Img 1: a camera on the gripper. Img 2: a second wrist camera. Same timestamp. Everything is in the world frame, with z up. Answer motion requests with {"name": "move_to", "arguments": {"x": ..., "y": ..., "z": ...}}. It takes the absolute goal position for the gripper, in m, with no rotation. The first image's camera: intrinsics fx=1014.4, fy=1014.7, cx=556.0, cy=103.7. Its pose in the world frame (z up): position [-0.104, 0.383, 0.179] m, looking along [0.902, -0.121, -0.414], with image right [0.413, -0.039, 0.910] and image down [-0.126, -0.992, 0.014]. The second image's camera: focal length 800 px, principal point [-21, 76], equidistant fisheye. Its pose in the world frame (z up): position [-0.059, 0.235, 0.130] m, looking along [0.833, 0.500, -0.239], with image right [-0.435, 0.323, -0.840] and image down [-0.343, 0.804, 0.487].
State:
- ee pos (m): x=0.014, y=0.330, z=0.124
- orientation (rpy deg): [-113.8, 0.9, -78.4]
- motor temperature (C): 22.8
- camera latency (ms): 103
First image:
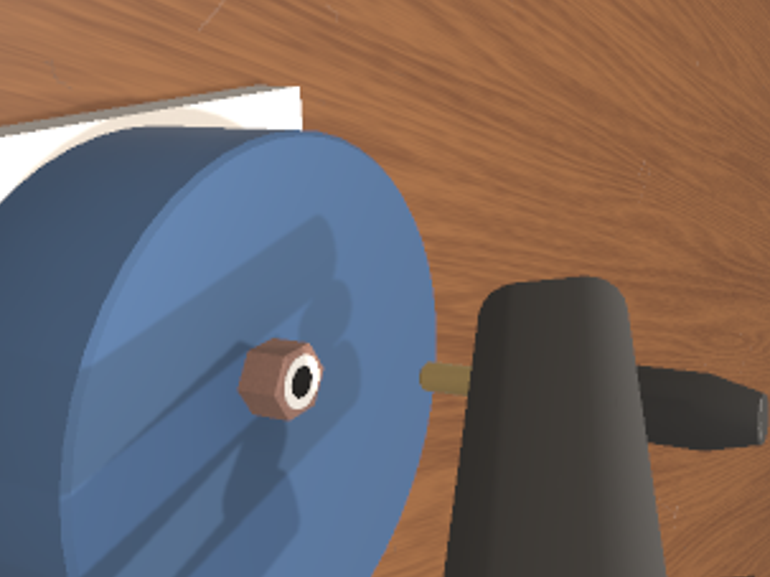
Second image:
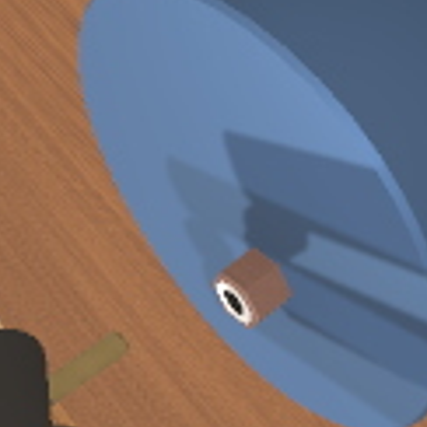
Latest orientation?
[-113.8, 0.9, -78.4]
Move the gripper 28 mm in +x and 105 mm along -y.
{"name": "move_to", "arguments": {"x": 0.042, "y": 0.225, "z": 0.124}}
